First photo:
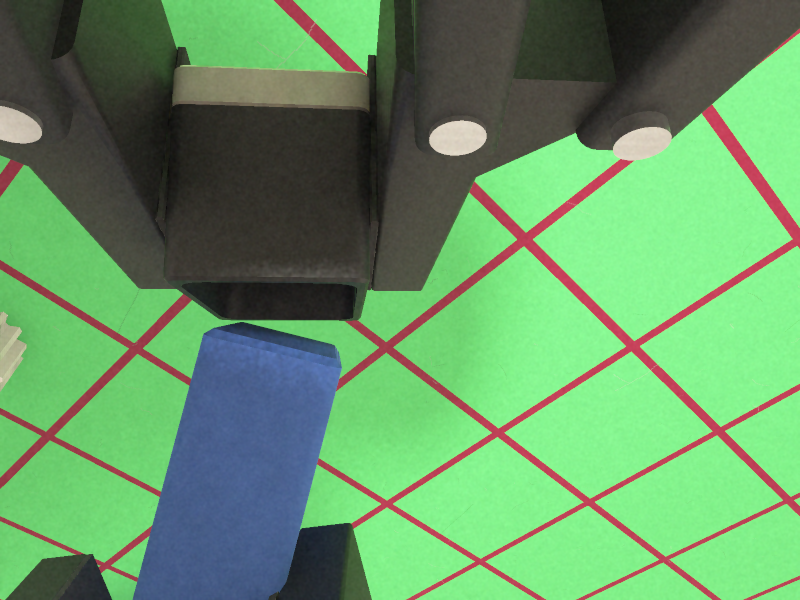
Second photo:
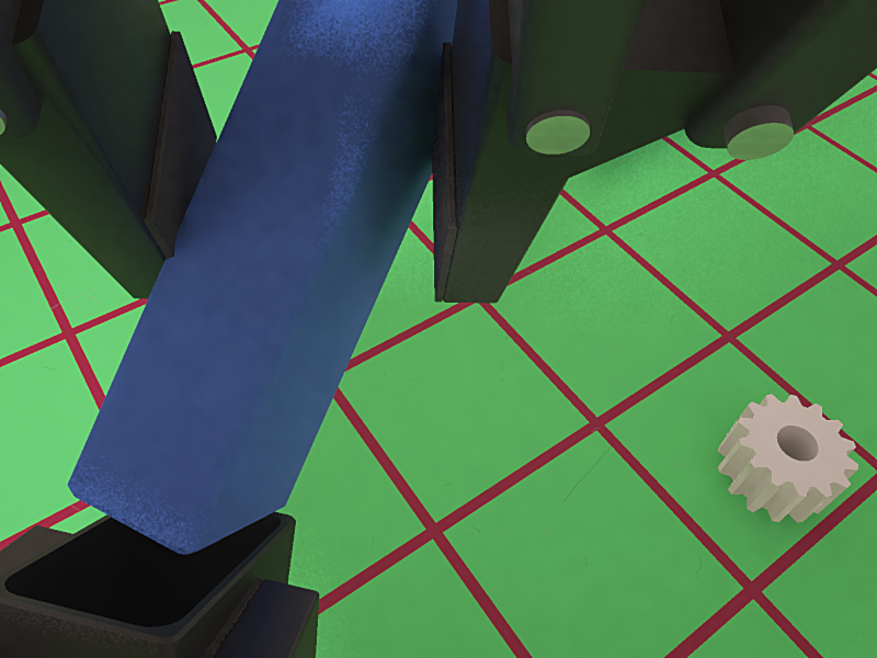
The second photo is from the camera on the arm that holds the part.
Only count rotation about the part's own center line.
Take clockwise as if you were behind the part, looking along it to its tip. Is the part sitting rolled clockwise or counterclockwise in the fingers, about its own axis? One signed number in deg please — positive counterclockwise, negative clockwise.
-15.0
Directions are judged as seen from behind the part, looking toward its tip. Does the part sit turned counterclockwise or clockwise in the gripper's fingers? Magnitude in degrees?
15.0 deg clockwise
